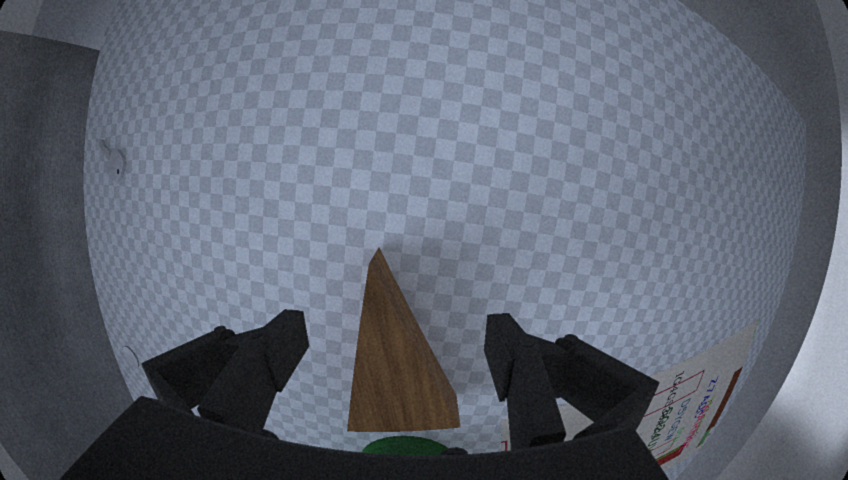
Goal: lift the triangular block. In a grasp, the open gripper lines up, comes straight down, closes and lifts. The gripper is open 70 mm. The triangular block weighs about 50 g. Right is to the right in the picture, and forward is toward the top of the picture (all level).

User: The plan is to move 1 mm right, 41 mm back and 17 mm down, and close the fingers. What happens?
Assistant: It's held firmly, and lifts cleanly.

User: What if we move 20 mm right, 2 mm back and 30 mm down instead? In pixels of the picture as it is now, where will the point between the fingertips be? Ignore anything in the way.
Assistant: [441, 305]

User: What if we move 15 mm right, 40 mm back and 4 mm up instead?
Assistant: [432, 414]

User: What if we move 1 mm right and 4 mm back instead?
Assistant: [396, 343]

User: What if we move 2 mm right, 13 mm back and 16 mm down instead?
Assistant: [403, 340]

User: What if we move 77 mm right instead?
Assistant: [582, 325]

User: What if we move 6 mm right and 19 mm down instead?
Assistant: [410, 311]

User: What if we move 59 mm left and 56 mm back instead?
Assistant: [284, 417]

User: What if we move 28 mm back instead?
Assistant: [396, 388]
